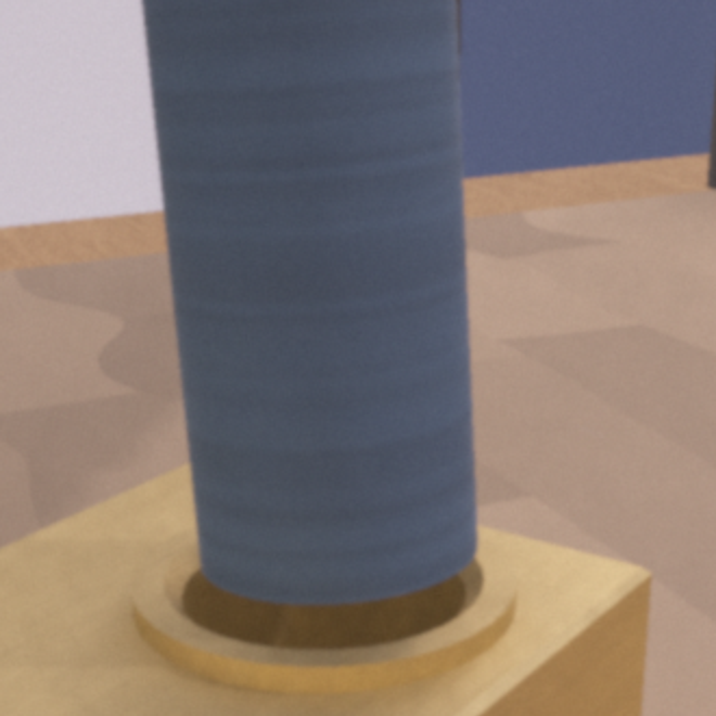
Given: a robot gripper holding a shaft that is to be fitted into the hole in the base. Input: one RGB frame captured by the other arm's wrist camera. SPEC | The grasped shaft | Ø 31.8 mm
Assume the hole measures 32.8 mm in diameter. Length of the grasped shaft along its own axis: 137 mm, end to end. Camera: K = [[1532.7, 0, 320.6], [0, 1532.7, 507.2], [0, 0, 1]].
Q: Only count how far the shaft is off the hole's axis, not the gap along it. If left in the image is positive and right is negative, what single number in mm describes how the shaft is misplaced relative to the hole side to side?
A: -2 mm
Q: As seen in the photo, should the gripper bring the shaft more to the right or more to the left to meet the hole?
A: It should bring it more to the left.
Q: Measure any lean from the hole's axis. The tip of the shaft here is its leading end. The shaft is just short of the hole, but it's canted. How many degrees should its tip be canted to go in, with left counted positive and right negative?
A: +3°
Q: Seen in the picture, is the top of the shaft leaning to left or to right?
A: left
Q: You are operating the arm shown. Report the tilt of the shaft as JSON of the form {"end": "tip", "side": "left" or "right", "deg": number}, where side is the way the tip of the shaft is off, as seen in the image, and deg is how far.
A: {"end": "tip", "side": "right", "deg": 3}
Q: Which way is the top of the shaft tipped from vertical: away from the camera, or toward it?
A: away
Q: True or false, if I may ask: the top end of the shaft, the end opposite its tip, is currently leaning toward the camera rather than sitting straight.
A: False
